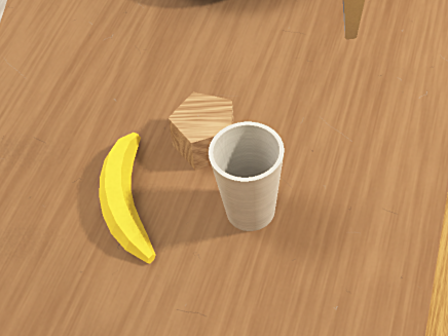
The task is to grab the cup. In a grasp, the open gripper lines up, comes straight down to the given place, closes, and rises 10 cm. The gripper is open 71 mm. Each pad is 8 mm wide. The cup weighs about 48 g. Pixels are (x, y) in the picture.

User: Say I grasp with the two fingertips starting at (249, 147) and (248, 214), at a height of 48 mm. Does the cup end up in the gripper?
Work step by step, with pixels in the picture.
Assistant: Way in: clear.
The fingers overlap it by 40 mm from their tips.
Width at the pads: 59 mm
Once gripped, the pads press on it head-on.
Weight: about 48 g
Center of mass: (248, 182), 1 mm horizontally from the middle of where it's gripped
The pads can hold that.
Answer: Yes.
